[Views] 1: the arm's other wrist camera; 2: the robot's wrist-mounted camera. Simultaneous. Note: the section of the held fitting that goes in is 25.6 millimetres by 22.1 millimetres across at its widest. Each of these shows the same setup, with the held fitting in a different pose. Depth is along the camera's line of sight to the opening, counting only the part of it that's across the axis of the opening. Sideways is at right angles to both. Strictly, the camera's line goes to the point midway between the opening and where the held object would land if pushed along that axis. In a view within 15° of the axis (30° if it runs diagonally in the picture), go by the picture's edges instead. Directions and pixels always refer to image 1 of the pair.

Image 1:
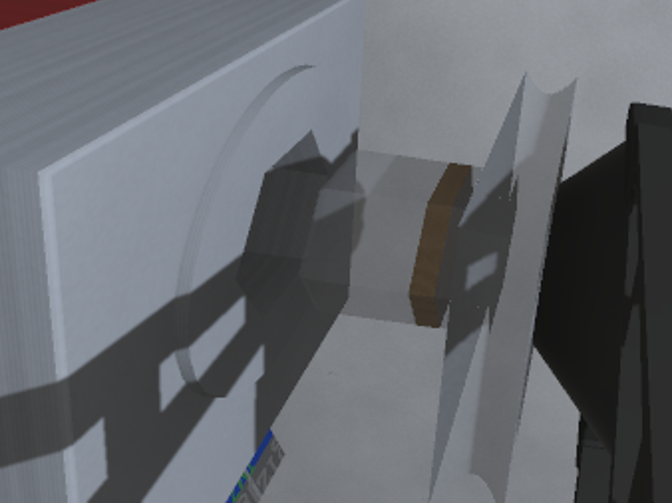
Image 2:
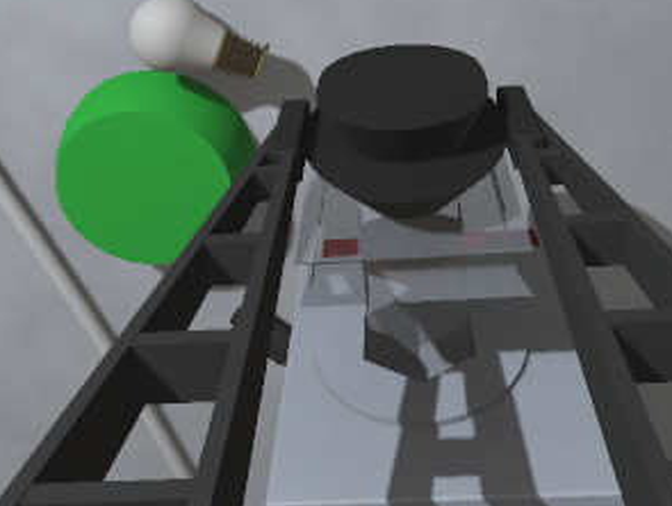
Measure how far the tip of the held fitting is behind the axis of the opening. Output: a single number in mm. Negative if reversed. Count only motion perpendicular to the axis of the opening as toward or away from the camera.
0

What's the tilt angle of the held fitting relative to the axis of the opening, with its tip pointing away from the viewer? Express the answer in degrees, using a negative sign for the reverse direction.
0

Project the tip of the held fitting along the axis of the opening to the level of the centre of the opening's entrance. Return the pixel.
(288, 220)

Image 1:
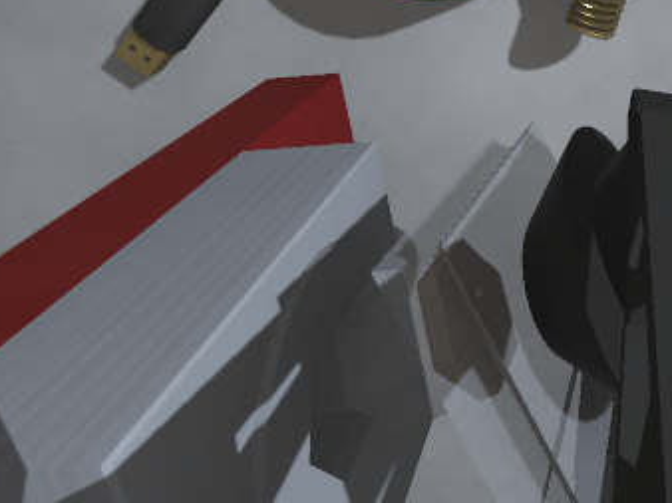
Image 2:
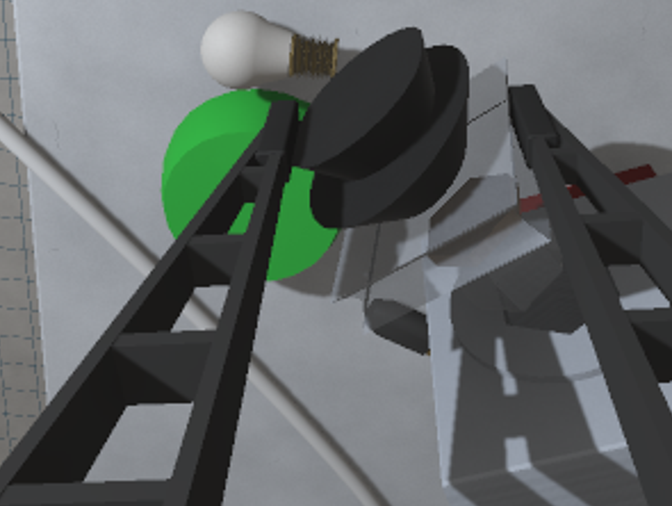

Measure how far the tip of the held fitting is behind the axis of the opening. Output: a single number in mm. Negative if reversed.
-4

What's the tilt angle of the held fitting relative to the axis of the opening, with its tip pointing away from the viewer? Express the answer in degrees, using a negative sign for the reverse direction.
15

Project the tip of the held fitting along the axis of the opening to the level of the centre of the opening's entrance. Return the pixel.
(342, 356)

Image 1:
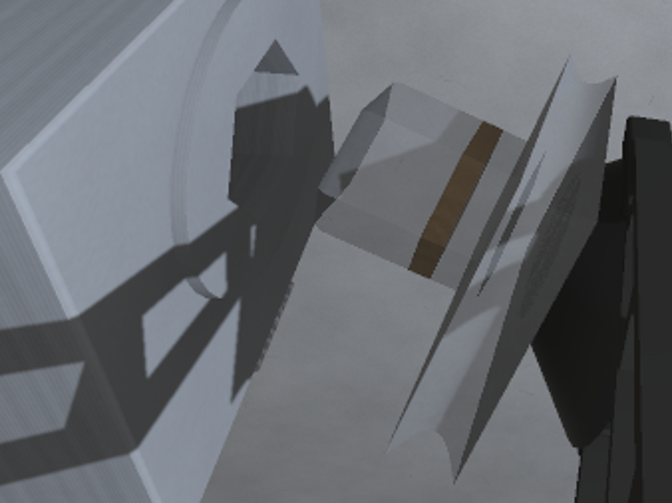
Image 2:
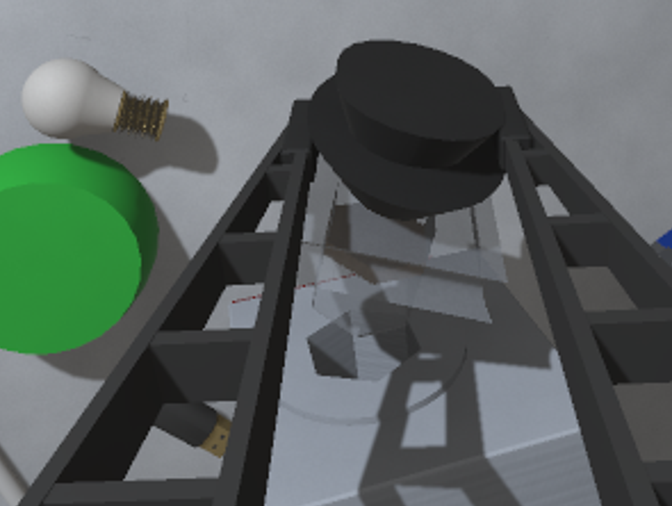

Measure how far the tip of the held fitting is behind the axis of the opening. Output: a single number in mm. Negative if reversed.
-2

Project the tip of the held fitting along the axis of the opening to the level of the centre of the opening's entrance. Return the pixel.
(259, 144)

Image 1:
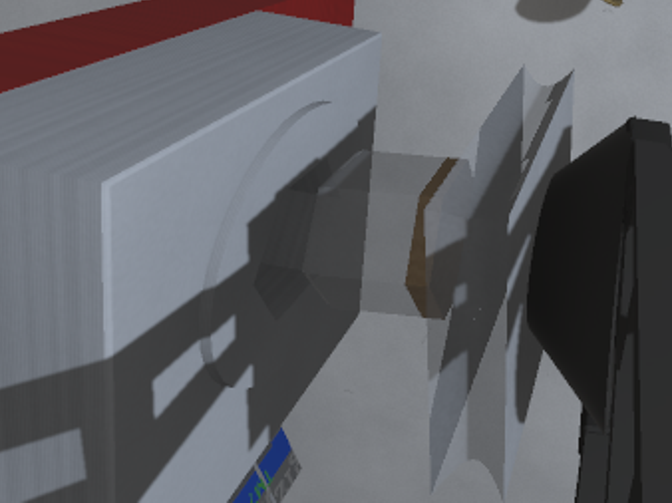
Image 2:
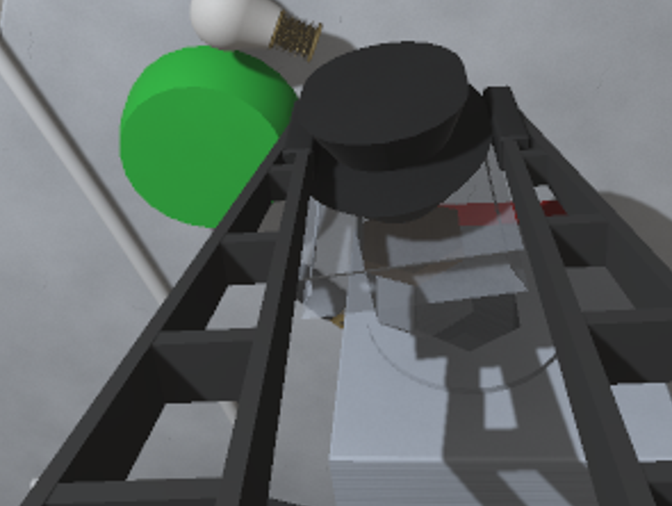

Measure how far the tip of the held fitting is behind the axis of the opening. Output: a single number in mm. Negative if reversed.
-14

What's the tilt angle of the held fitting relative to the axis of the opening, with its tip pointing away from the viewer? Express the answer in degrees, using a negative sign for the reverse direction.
3

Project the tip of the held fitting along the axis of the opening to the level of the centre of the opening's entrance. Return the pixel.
(274, 213)

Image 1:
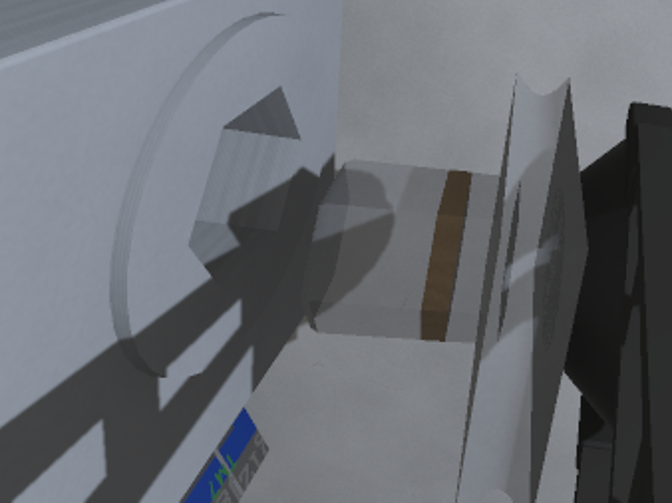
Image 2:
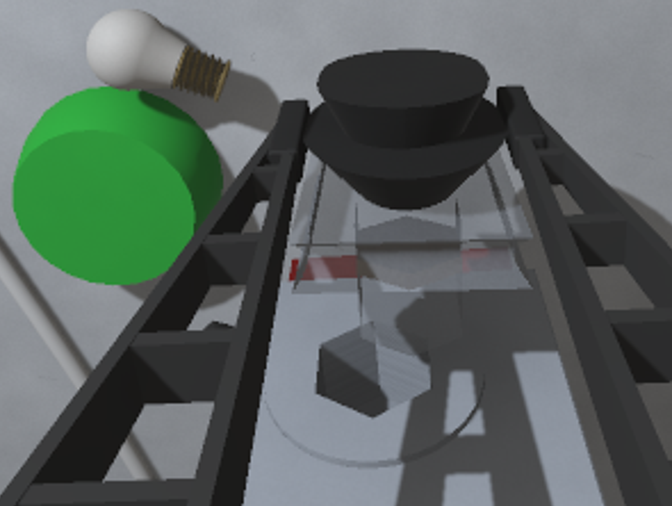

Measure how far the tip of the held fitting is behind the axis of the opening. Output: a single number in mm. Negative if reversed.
7

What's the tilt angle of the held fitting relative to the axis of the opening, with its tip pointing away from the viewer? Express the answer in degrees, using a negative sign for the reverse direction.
-7

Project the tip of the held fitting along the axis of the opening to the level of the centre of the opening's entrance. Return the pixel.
(258, 232)
